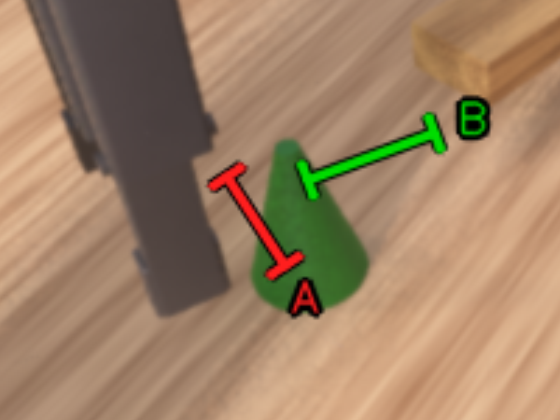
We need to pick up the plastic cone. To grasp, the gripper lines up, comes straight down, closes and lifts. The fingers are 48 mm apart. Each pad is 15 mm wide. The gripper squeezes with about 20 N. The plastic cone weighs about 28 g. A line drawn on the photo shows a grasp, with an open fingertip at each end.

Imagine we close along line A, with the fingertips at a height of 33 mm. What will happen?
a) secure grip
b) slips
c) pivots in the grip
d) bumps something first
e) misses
b
